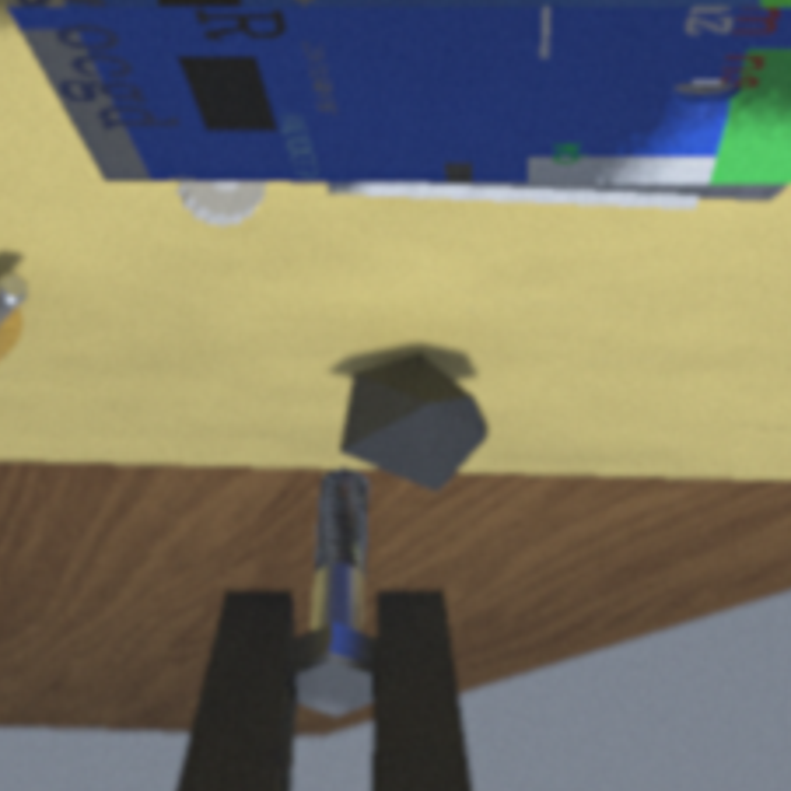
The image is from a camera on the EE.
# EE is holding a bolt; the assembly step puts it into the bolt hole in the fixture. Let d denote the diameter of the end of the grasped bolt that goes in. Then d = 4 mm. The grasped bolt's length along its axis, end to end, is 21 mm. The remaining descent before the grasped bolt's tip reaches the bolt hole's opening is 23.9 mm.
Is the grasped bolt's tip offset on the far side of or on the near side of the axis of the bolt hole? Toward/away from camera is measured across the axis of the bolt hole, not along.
Far side
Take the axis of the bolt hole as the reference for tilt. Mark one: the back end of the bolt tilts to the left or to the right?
right
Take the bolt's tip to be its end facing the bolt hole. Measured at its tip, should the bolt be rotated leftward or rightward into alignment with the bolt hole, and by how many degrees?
Rightward, 2°
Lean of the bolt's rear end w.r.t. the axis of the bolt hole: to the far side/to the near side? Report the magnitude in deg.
35° to the near side
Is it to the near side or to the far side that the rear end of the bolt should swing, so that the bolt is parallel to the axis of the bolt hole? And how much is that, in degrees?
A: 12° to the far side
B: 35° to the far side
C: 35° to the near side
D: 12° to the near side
B
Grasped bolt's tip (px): (344, 484)
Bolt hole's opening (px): (704, 100)
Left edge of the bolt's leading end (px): (319, 484)
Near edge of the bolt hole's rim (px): (708, 86)
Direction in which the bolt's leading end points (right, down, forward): [0.00, -0.71, 0.71]
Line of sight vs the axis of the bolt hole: 68°
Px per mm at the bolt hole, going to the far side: 5.4
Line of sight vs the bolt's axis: 44°
